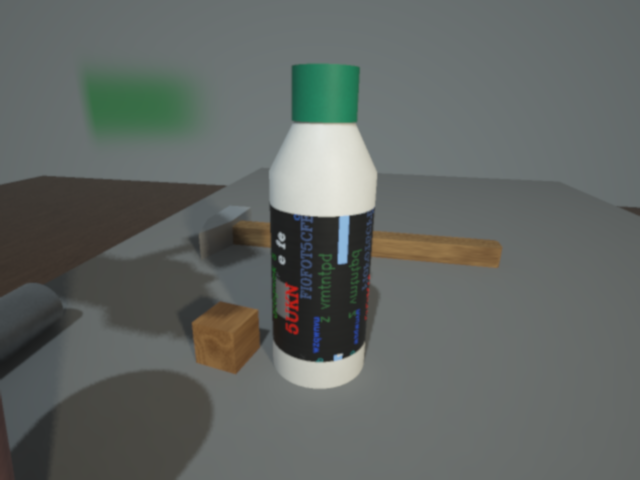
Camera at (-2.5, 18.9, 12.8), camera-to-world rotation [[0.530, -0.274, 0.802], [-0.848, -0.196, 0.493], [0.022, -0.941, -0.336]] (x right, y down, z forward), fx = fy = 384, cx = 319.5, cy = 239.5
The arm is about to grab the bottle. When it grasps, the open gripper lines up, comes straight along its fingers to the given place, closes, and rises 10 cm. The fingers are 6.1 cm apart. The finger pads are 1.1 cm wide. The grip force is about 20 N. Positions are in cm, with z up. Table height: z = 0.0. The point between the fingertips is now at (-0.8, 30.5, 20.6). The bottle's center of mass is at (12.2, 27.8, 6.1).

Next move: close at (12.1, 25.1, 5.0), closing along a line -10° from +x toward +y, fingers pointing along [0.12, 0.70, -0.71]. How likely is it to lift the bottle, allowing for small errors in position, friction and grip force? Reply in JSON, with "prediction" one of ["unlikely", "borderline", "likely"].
{"prediction": "unlikely"}
